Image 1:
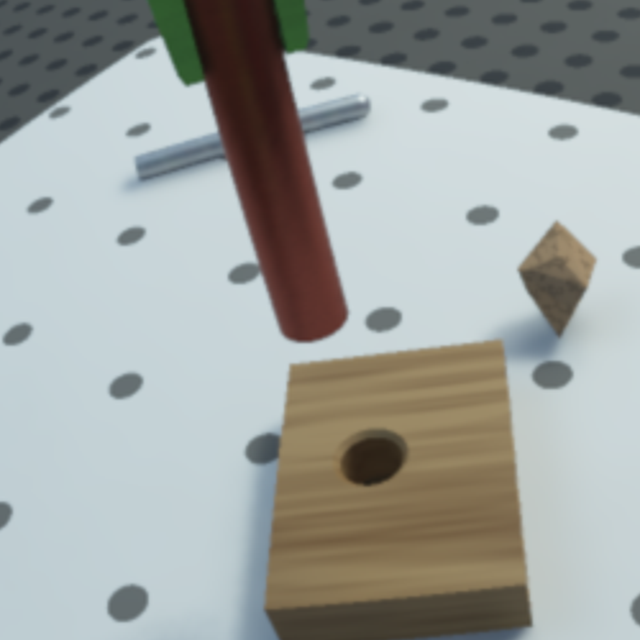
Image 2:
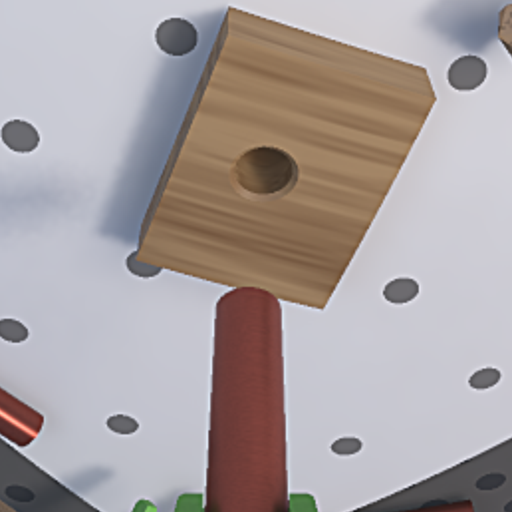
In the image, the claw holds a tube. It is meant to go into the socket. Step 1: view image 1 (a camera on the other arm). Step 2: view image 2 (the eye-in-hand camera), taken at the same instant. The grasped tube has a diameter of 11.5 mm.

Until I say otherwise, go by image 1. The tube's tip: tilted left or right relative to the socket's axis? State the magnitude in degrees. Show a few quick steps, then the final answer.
Tip at [313, 318]
50 mm back along its center line: [233, 28]
If it were straight, that would be at [238, 29]
The difference has a component of 3.6 px left
At about 7.64 px/mm, that's 3.6 / 7.64 = 0.5 mm
Its tail end leans asin(0.5 / 50) = 1° that way, so its tip points right
Final answer: Right, 1°
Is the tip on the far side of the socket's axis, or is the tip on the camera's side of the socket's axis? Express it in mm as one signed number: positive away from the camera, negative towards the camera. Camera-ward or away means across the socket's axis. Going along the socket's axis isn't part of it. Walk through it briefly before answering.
Image 1: tip at [313, 318], socket at [370, 456]
Image 2: tip at [248, 310], socket at [263, 174]
Let g be the gap along the axis, d the offset away from image 1's camera, and s the offset to the right in image 1
s ≈ -2.8 mm
In image 1 it looks 23.2 mm out along the axis: 0.69 g + 0.73 d + 0.01 s = 23.2
In image 2 it looks 24.4 mm out along the axis: 0.58 g - 0.81 d + 0.11 s = 24.4
Solving: g = 37.5 mm, d = -3.6 mm
Final answer: -3.6
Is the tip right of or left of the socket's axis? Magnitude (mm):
Left, 2.8 mm
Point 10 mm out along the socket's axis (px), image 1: [359, 419]
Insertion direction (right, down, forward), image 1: [0.06, 0.73, 0.68]
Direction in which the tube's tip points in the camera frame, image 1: [0.08, 0.74, 0.67]
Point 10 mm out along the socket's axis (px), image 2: [264, 203]
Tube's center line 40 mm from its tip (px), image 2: [246, 489]
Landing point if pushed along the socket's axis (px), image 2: [248, 187]
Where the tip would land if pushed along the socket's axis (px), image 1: [359, 475]
